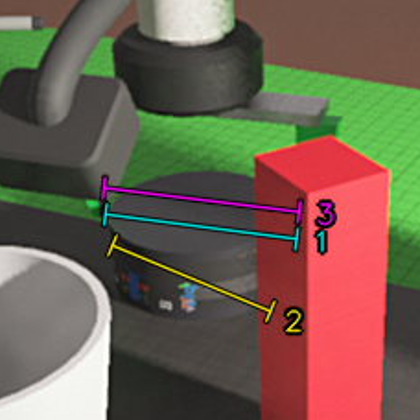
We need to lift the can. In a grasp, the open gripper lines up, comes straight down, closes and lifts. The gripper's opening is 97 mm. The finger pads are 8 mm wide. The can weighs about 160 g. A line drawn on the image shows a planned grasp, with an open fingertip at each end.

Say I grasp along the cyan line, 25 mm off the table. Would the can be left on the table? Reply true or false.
false
